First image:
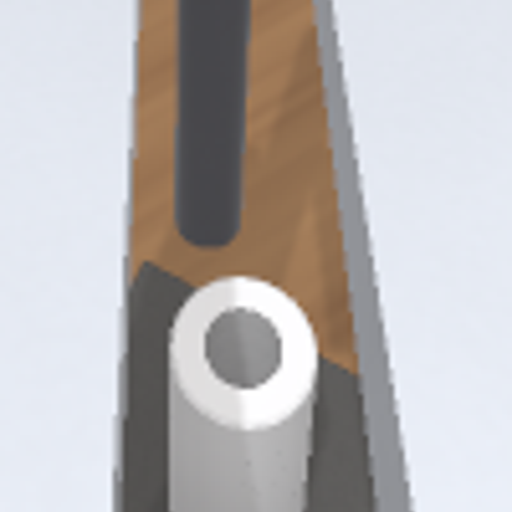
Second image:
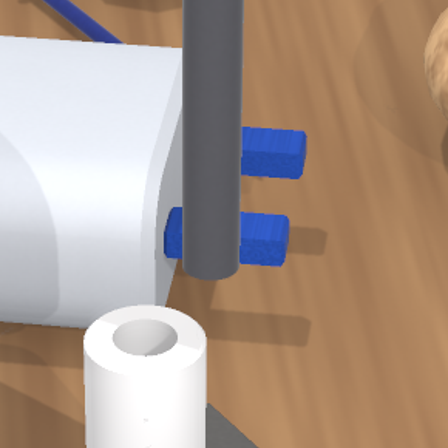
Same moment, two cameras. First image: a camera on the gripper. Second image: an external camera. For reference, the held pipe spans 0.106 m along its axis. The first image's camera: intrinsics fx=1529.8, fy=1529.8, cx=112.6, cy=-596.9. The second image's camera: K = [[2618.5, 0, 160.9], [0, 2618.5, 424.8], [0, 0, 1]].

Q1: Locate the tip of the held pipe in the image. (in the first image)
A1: (207, 216)
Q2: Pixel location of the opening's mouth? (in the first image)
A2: (243, 347)
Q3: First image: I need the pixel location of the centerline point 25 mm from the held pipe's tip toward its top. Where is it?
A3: (212, 40)
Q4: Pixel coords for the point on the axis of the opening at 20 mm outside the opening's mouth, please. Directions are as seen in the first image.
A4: (249, 217)
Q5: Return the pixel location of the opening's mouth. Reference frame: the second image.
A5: (144, 337)
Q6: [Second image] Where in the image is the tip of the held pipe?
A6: (210, 264)
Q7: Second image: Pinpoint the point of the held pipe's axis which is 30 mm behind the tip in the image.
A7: (213, 18)
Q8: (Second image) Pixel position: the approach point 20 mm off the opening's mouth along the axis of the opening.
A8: (143, 183)
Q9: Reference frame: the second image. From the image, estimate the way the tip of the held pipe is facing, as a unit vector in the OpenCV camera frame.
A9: [0.00, 0.80, 0.60]
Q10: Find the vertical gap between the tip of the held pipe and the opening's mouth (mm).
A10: 10 mm
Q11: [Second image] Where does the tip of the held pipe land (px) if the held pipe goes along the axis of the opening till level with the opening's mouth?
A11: (210, 338)
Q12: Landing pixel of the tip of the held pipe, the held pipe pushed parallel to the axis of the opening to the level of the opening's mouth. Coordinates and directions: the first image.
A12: (206, 278)
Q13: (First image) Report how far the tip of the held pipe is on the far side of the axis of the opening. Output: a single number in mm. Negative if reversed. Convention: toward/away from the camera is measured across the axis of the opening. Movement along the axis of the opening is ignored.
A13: 6
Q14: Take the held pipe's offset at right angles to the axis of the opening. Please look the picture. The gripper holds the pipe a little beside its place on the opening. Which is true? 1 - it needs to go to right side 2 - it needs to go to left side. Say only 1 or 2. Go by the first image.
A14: 1
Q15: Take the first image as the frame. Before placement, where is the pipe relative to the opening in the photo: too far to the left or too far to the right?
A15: It's too far to the left.
